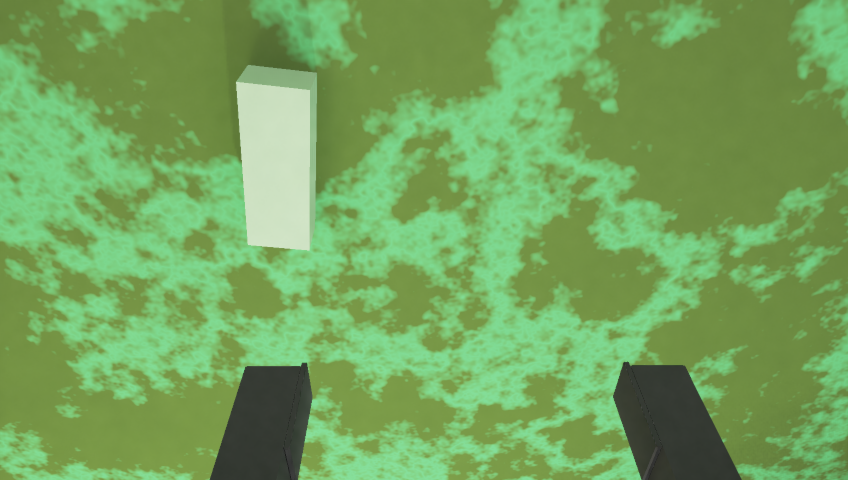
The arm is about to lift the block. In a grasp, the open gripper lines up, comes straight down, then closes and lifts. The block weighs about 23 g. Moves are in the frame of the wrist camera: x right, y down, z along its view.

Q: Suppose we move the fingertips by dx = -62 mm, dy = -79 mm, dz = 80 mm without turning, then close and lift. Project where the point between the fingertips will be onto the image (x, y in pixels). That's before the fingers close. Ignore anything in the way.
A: (268, 92)

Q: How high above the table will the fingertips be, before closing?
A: 7 mm

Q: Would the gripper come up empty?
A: No

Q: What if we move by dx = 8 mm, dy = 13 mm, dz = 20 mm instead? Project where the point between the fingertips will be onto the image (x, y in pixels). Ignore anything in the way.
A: (492, 414)

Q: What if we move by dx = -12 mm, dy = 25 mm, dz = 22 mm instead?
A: (409, 461)

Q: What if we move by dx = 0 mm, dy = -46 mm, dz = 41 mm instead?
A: (453, 177)
